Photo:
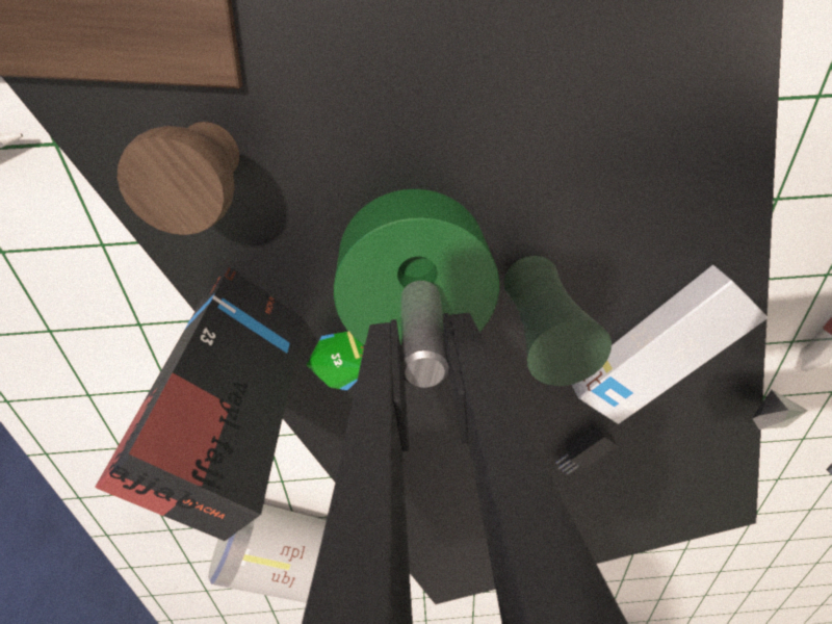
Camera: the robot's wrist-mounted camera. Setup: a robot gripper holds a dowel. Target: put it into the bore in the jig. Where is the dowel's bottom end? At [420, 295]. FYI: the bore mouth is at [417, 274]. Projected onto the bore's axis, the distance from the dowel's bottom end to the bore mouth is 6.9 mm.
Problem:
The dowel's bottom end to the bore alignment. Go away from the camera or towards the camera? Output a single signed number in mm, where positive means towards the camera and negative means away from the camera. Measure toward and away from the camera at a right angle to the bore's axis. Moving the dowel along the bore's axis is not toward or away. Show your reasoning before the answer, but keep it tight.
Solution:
Tip at [420, 295], bore at [417, 274]
Gap along the axis ≈ 6.9 mm
Pushed straight in, it lands at [419, 284]
Its miss has a component of 10.3 px away from the camera
Scale that way ≈ 2.6 px/mm
Offset = 10.3 / 2.6 = 4.0 mm
Answer: +4.0
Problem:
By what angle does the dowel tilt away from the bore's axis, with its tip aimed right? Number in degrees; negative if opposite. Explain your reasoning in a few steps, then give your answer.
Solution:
Tip at [420, 295]
30 mm back along its center line: [423, 355]
If it were straight, that would be at [428, 355]
The difference has a component of 4.8 px left
At about 3.72 px/mm, that's 4.8 / 3.72 = 1.3 mm
Its back end leans asin(1.3 / 30) = 2° that way, so its tip points right
Answer: +2
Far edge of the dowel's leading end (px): [422, 308]
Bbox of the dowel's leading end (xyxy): [404, 282, 436, 308]
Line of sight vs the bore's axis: 30 degrees
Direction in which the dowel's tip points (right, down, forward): [-0.02, -0.57, 0.82]
